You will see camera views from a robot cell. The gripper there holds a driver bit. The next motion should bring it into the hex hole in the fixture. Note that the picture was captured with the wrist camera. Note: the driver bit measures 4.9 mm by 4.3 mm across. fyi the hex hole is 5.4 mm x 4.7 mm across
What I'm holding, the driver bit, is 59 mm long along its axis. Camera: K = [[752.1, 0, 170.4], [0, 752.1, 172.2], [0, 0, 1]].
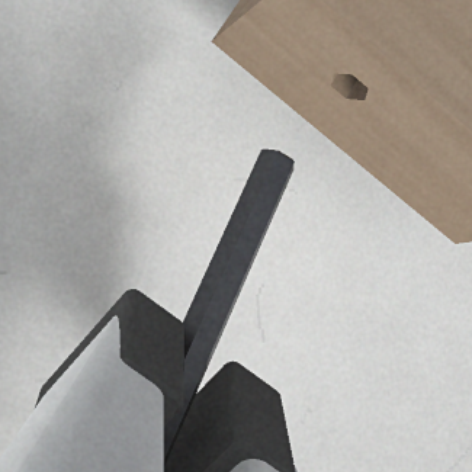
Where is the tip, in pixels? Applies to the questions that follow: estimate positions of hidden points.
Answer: (278, 157)

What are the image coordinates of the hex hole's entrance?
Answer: (349, 87)

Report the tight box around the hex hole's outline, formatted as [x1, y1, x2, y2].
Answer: [330, 73, 368, 100]

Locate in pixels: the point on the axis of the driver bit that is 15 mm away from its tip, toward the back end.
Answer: (229, 267)

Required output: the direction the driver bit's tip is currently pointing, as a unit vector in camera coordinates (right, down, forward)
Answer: [0.42, -0.86, 0.30]

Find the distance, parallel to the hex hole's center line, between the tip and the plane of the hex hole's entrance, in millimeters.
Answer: 12.7 mm

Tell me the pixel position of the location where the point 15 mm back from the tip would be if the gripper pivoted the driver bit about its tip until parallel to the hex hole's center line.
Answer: (218, 258)

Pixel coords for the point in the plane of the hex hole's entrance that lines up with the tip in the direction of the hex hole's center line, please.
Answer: (324, 81)

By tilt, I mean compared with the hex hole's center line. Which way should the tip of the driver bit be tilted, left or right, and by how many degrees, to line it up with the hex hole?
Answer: Right, 6 degrees

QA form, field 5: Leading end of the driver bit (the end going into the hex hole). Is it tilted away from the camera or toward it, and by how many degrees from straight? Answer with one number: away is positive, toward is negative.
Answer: -5°

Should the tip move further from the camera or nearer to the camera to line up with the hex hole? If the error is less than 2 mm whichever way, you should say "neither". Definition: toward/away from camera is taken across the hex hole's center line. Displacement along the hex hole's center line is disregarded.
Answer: neither
